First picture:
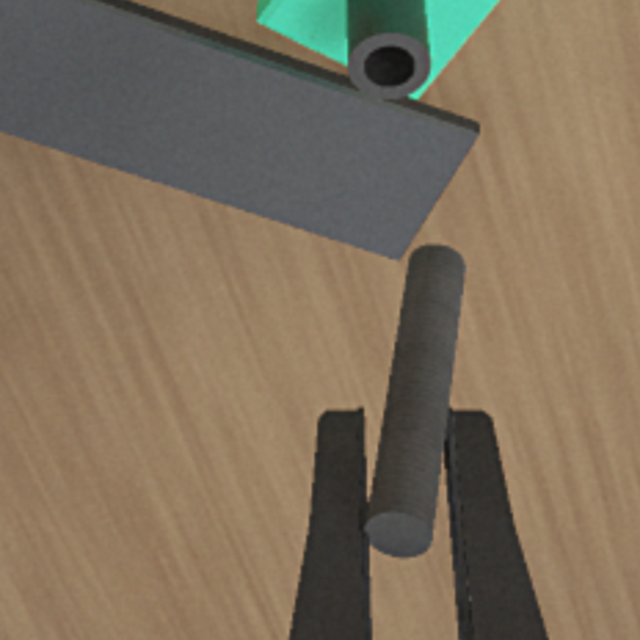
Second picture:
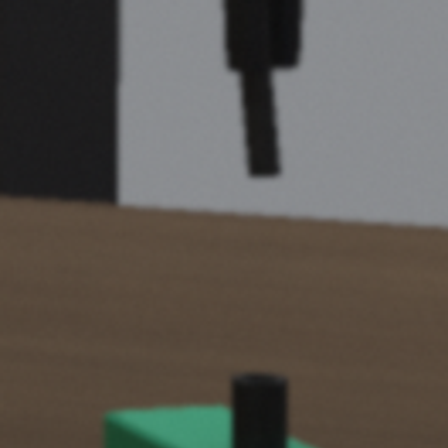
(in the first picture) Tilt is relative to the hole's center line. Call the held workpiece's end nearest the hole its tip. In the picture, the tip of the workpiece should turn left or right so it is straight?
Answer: left
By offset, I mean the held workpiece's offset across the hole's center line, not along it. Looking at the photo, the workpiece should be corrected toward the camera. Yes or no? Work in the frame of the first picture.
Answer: No
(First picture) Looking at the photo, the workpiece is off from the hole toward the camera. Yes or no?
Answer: Yes
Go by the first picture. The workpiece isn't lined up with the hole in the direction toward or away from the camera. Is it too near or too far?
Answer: Too near
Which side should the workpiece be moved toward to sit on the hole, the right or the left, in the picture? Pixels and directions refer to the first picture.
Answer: left
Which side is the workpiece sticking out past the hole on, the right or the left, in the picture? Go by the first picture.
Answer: right
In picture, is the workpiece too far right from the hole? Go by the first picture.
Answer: Yes
